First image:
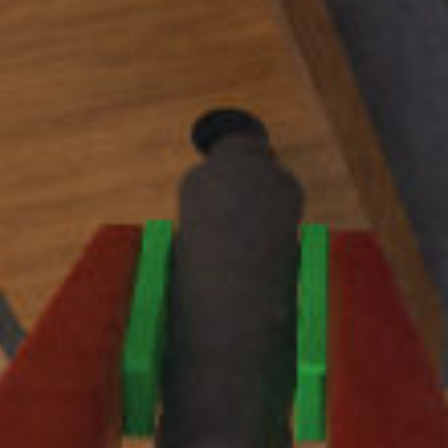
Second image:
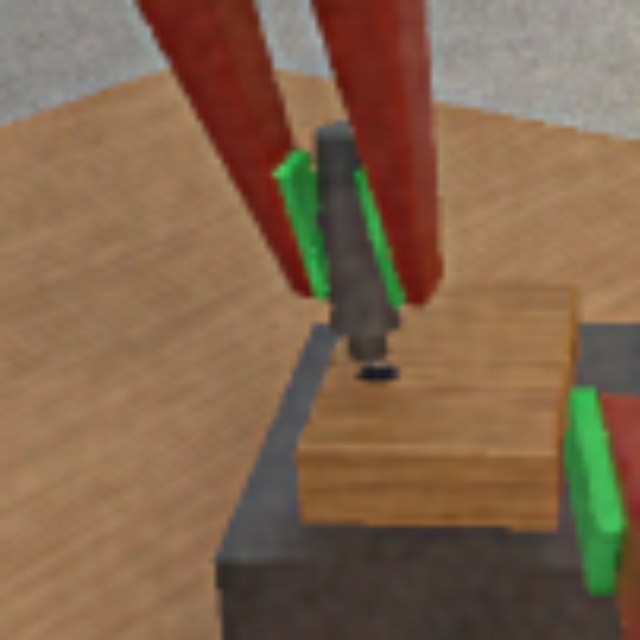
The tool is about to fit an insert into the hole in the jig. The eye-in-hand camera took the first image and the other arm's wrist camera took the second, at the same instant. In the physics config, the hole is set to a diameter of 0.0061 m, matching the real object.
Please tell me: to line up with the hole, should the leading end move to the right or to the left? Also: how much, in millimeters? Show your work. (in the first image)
Leading end at [243, 158], hole at [230, 138]
Gap along the axis ≈ 2.5 mm
Pushed straight in, it lands at [246, 139]
Its miss has a component of 16.3 px to the right
Scale that way ≈ 11.81 px/mm
Offset = 16.3 / 11.81 = 1.4 mm
So: 1.4 mm left

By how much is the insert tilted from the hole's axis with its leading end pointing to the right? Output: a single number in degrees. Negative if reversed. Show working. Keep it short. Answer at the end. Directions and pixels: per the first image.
Leading end at [243, 158]
20 mm back along its center line: [231, 339]
If it were straight, that would be at [213, 326]
The difference has a component of 20.2 px to the right
At about 12.99 px/mm, that's 20.2 / 12.99 = 1.6 mm
Its rear end leans asin(1.6 / 20) = 5° that way, so its leading end points to the left
So: -5

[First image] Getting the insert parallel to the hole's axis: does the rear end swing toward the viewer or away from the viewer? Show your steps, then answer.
If it were straight, the insert would be seen about 41° from end-on
It's seen about 44° from end-on
Its rear end leans 44 - 41 = 3° away from the viewer, so its leading end points toward the viewer
So: Toward
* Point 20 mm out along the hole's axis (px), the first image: [199, 302]
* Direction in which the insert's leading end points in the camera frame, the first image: [0.02, -0.75, 0.67]
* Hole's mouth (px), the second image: [378, 373]
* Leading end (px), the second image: [369, 357]
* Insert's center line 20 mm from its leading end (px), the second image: [357, 225]
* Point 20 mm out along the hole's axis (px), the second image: [370, 247]
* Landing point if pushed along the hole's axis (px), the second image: [370, 372]
